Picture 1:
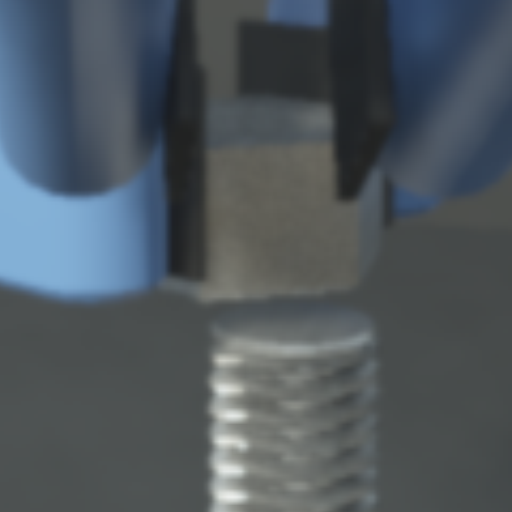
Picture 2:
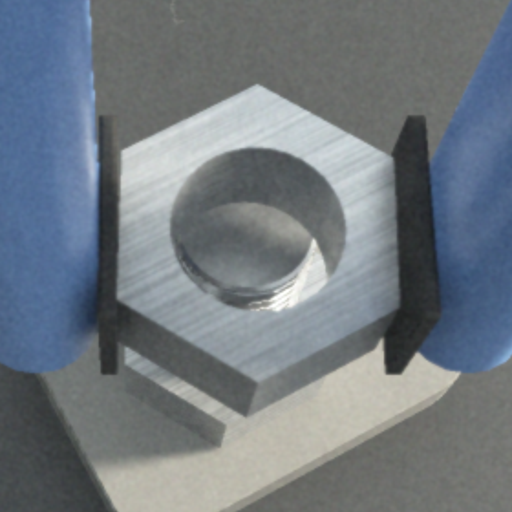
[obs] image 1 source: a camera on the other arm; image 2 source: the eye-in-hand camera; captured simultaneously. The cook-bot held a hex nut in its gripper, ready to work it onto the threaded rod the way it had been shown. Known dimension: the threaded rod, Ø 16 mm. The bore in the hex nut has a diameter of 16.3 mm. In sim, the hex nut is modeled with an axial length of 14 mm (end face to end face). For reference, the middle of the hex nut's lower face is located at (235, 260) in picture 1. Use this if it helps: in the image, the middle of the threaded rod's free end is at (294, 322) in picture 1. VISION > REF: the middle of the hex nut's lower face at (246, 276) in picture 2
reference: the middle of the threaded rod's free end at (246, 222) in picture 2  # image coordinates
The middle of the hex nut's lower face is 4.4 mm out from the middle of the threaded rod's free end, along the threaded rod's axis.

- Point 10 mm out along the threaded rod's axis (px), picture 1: (294, 216)
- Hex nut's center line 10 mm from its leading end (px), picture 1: (235, 157)
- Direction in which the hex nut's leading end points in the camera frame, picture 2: [0.00, 0.35, 0.94]
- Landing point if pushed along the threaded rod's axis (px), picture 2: (242, 290)
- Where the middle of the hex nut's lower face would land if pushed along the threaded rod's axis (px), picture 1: (235, 305)
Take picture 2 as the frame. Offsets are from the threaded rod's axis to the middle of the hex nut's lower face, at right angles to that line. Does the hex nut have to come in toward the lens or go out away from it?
out
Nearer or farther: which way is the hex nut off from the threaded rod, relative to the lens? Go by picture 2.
Nearer
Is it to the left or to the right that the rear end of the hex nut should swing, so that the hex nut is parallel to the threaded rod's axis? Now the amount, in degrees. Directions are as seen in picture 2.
0 degrees
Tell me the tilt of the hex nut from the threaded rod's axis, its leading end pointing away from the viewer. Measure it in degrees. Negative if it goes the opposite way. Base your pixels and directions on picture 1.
0
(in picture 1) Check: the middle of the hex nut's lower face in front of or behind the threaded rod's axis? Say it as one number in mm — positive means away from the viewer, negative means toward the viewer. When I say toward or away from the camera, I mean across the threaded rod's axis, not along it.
5.3
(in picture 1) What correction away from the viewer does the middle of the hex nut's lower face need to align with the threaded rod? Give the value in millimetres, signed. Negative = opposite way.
-5.3
